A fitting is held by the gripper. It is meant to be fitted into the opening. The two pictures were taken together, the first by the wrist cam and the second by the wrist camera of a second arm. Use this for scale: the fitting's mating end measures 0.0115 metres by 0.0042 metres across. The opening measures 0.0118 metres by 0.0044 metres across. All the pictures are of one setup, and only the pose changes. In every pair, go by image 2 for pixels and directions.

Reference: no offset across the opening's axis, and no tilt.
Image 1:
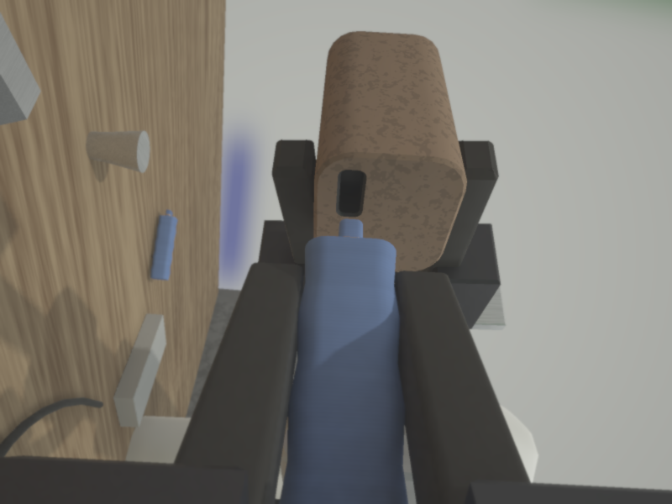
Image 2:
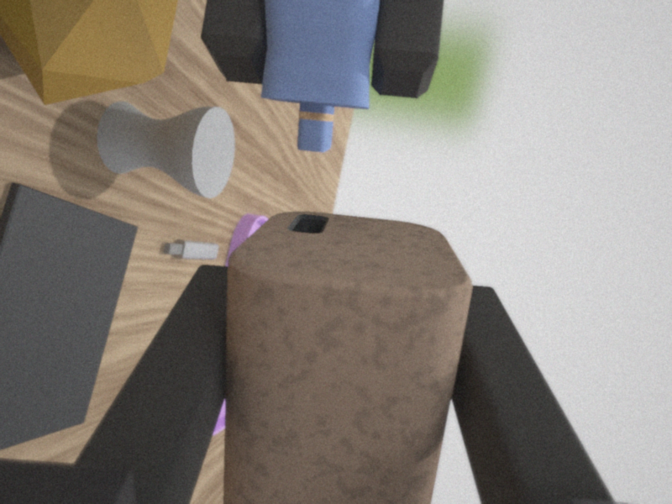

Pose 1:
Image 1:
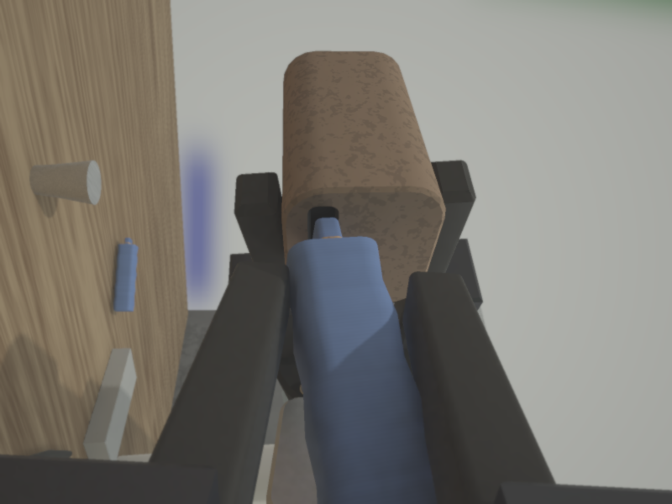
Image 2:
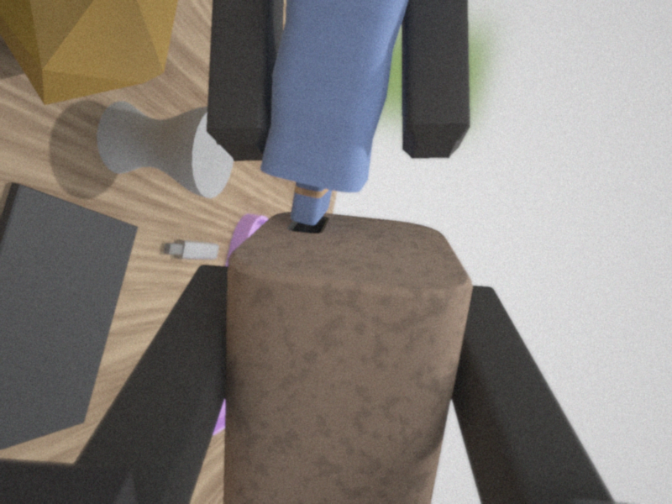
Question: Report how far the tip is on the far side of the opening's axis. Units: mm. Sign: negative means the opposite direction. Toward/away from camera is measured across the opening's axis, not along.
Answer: 0.1
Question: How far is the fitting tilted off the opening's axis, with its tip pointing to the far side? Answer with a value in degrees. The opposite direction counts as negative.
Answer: 5
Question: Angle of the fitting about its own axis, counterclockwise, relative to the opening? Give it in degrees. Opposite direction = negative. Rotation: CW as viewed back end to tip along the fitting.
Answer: -5
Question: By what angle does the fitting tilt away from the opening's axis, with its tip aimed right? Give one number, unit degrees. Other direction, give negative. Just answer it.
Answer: -6
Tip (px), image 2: (310, 213)

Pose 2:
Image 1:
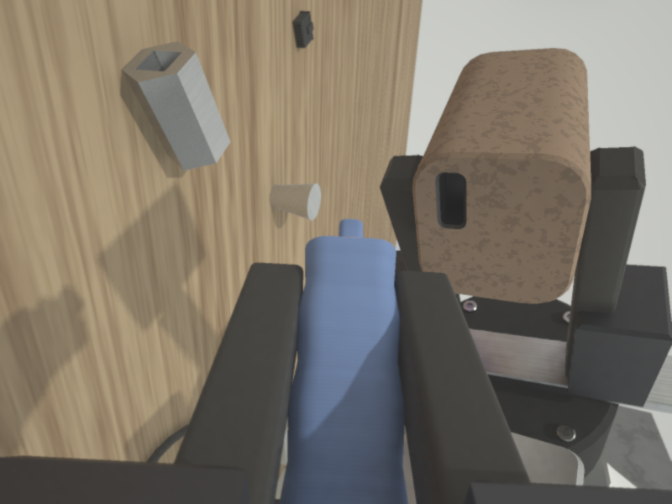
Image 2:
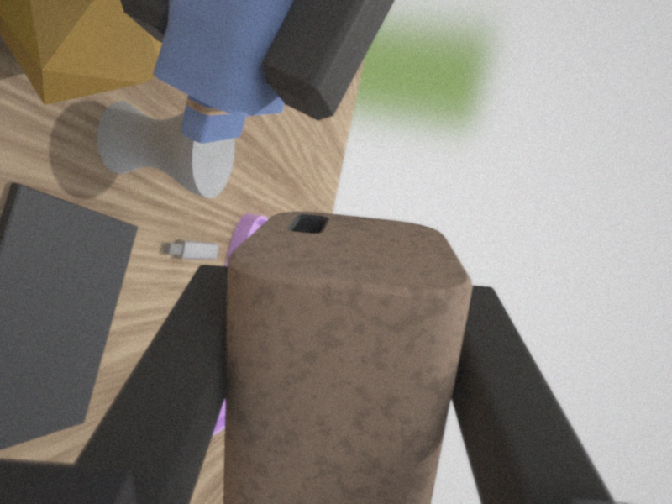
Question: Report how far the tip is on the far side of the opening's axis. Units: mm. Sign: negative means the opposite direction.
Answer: 3.1
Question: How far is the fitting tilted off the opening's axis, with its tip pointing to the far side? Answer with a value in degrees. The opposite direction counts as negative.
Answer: 14
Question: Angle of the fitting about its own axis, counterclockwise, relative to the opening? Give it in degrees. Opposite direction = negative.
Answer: -15
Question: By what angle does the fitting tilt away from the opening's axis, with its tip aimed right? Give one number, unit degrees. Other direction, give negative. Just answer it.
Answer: -14
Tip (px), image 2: (211, 134)

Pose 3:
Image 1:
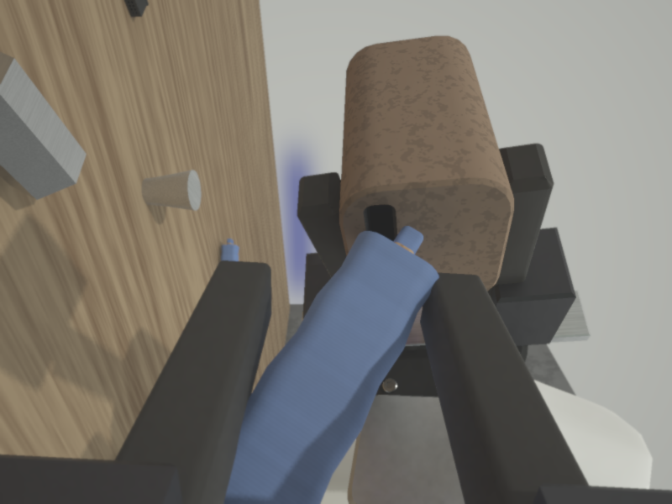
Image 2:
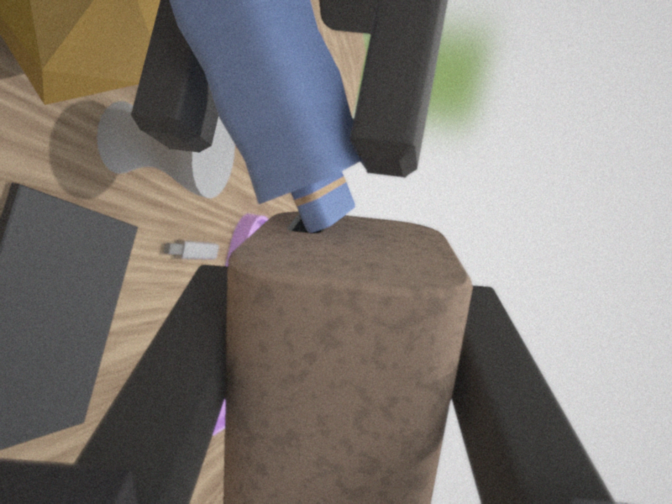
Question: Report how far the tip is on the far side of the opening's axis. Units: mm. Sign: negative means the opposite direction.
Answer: -3.2
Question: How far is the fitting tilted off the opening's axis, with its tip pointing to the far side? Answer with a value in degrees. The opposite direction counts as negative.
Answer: -5
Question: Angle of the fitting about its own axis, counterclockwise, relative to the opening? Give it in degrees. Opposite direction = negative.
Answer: -21
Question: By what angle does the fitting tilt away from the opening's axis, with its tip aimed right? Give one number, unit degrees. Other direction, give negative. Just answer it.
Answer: 27
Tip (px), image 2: (333, 219)

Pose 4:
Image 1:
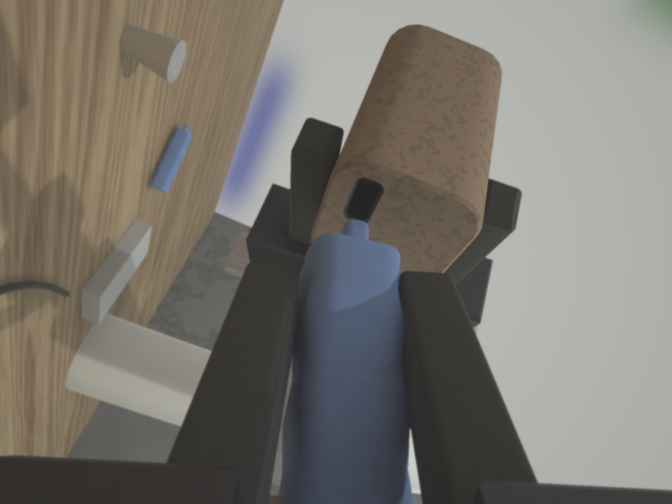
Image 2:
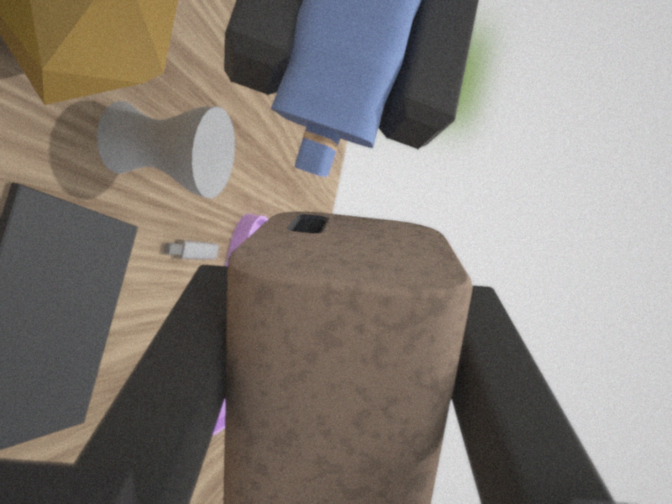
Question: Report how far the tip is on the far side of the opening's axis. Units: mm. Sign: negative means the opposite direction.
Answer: -1.5
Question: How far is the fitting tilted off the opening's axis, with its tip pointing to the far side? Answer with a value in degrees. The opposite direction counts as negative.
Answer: -5
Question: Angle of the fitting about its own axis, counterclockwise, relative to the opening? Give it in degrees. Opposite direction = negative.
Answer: -2
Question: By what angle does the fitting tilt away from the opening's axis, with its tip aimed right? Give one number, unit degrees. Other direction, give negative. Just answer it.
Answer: -14
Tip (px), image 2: (311, 172)

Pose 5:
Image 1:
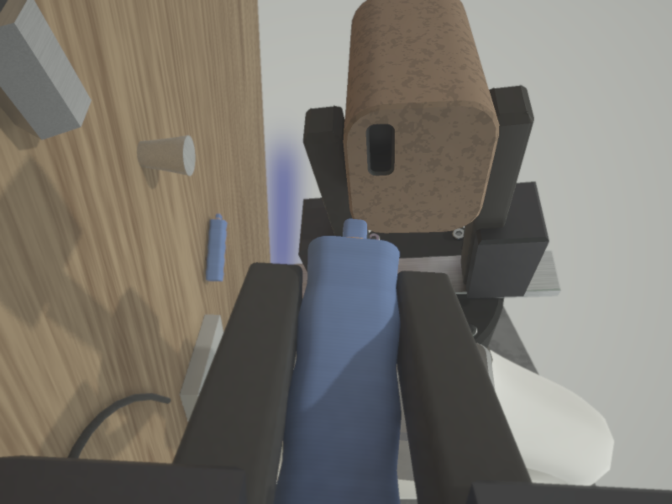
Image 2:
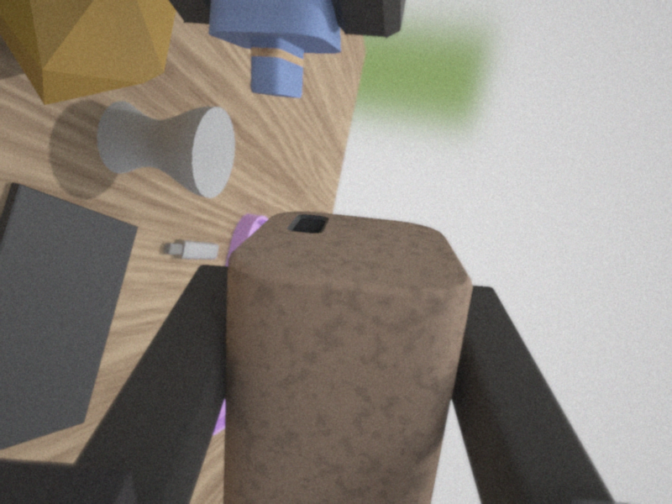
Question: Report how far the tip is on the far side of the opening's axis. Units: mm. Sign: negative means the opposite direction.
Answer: -3.9
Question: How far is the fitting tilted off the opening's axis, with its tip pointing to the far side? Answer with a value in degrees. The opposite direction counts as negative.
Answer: 0
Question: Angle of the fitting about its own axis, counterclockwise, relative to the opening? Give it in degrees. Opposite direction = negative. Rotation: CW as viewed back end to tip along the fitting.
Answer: -8
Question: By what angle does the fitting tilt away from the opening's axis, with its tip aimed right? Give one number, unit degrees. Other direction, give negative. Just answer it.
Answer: 1
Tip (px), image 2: (277, 95)
